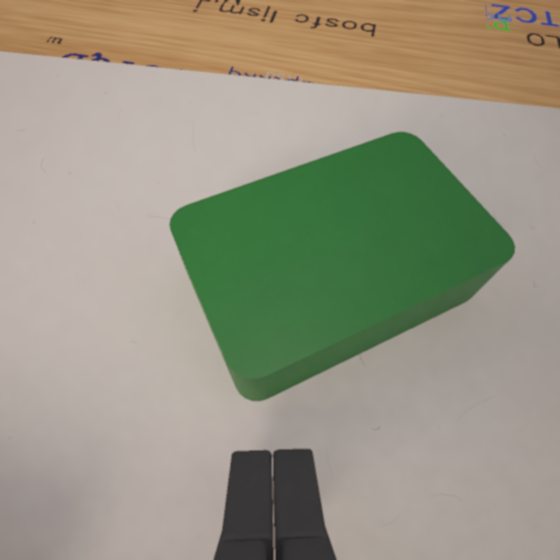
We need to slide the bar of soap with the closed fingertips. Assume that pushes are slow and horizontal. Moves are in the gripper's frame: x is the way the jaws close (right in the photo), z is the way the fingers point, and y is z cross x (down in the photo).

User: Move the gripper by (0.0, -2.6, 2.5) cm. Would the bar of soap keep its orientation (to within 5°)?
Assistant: No.
